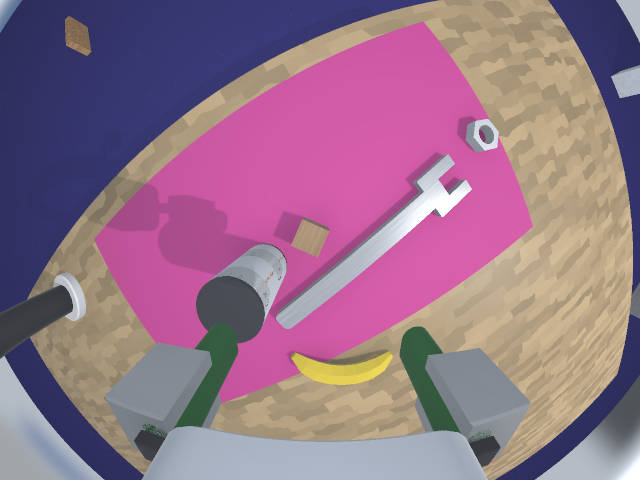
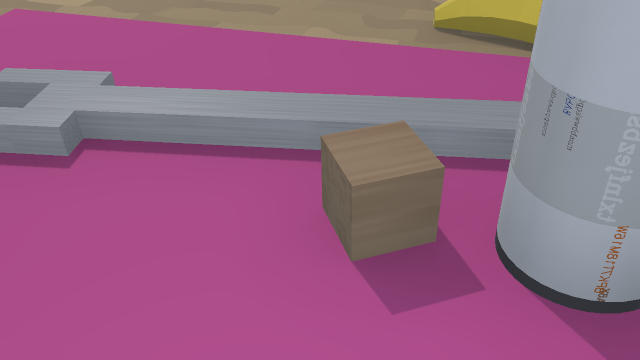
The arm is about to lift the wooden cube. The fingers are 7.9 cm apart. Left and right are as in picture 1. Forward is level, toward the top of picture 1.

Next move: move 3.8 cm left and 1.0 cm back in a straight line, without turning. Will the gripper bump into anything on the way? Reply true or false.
false
